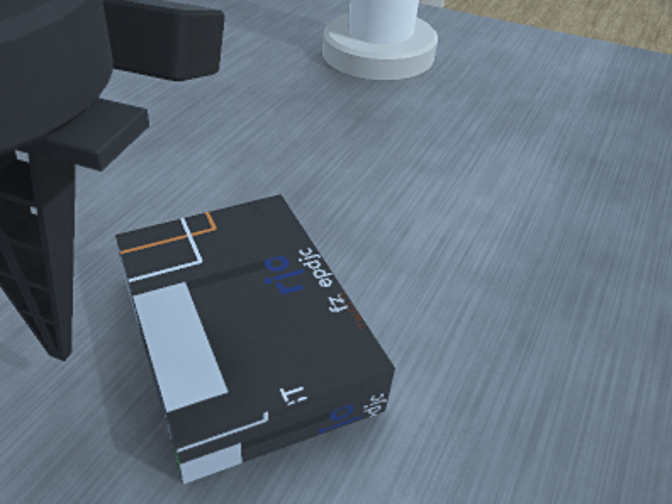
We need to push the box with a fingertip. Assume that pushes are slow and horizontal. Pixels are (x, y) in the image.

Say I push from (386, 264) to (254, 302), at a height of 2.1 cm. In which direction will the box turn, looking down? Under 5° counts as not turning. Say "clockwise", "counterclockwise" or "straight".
straight
